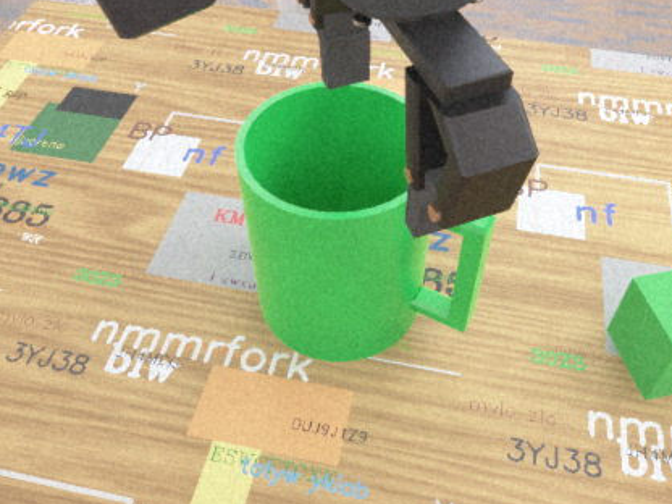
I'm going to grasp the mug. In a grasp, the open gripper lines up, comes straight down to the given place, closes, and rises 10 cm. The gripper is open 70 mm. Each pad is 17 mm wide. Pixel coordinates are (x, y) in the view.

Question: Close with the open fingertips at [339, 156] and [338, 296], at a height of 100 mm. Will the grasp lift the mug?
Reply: Yes.
